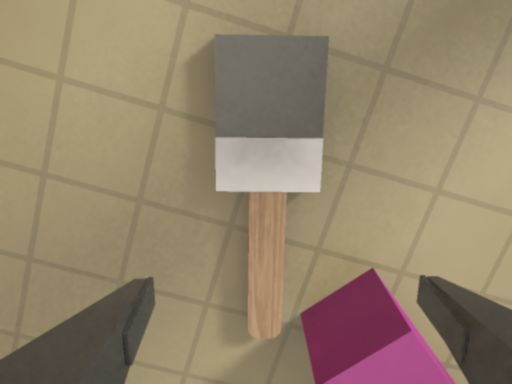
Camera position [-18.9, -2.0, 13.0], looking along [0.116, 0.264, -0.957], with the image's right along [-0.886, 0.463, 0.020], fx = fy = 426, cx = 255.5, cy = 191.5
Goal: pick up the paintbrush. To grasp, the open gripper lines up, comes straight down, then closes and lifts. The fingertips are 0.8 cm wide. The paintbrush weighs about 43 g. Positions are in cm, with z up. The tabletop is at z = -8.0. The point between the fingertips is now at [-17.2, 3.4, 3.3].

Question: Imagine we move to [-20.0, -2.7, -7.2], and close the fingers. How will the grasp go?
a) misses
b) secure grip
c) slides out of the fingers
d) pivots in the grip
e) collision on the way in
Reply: b

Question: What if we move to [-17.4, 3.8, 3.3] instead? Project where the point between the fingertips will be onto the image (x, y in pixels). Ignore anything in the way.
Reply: [299, 298]

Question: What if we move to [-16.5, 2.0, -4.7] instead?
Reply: [241, 177]
